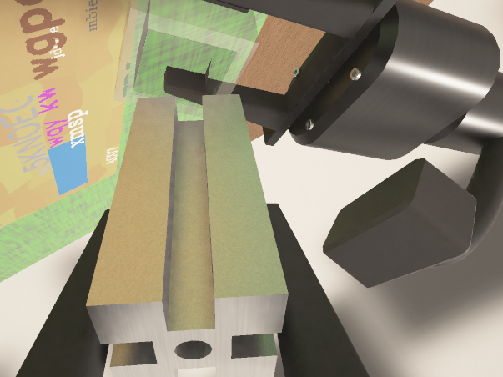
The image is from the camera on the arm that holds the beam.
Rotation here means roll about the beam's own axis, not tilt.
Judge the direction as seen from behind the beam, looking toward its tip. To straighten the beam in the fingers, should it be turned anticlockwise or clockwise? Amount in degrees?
0 deg

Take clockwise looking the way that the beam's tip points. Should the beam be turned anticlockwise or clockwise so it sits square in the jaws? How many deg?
0 deg
